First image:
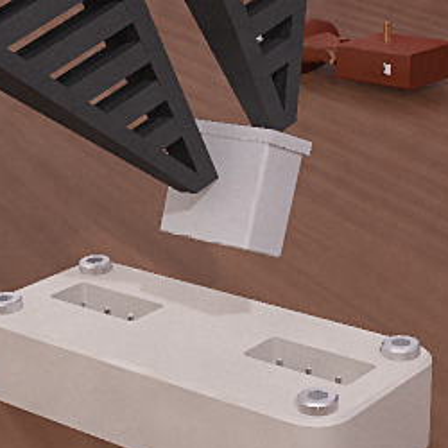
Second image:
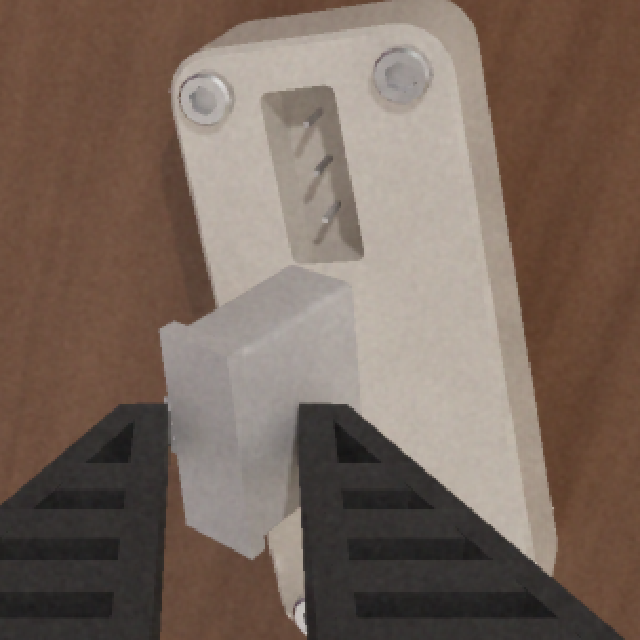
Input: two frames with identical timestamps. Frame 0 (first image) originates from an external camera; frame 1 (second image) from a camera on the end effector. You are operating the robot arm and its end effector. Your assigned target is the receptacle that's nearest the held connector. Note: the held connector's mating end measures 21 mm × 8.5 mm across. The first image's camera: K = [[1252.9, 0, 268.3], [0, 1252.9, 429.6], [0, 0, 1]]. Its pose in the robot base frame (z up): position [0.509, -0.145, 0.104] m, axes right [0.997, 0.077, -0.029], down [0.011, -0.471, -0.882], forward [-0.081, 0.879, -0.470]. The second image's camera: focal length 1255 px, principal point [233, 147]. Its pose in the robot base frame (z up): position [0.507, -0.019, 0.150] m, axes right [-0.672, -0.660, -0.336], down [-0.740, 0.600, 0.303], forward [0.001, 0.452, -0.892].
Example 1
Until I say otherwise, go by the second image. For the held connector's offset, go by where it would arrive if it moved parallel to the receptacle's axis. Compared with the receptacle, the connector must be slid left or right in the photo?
Left
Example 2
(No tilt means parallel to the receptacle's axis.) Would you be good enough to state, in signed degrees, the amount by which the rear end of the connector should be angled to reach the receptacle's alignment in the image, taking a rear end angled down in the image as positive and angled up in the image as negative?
-6°
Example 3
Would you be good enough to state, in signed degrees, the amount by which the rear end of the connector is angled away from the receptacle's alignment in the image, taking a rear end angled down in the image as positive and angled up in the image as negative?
+6°
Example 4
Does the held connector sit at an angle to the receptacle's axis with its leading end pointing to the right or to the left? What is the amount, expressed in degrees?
23° right
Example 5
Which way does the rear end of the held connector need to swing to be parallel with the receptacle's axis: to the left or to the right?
right
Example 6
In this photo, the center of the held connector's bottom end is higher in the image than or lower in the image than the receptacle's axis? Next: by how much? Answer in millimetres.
13 mm lower
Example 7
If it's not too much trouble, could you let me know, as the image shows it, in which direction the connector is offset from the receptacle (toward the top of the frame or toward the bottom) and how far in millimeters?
Toward the bottom of the frame, 13 mm
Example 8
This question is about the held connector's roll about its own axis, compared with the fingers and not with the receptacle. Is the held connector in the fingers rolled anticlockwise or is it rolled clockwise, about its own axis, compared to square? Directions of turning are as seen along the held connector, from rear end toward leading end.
anticlockwise
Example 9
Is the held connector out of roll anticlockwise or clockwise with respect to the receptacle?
clockwise
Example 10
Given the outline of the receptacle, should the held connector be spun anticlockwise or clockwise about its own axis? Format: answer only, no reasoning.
anticlockwise
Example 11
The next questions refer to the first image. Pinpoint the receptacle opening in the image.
[308, 360]
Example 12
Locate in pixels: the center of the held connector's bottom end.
[218, 243]
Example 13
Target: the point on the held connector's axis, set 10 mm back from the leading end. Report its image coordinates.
[231, 182]
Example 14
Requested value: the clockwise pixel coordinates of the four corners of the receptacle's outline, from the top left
[240, 354], [273, 336], [378, 365], [346, 386]
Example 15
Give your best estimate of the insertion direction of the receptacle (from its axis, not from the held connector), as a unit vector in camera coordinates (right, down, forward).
[0.03, 0.88, 0.47]
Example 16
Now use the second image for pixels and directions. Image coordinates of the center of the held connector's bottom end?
[328, 360]
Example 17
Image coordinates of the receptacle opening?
[312, 177]
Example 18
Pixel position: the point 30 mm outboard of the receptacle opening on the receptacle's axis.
[225, 278]
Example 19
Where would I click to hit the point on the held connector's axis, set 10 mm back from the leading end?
[265, 404]
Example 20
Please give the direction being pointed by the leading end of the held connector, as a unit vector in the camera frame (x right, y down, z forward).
[0.68, -0.33, 0.66]
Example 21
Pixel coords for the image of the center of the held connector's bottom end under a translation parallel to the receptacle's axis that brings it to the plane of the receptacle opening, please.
[370, 288]
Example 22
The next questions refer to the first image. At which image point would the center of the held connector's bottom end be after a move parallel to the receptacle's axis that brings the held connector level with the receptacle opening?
[223, 349]
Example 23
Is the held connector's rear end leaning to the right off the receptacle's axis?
yes
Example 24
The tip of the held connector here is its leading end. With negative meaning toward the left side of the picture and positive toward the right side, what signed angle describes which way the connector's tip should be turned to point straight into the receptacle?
+14°
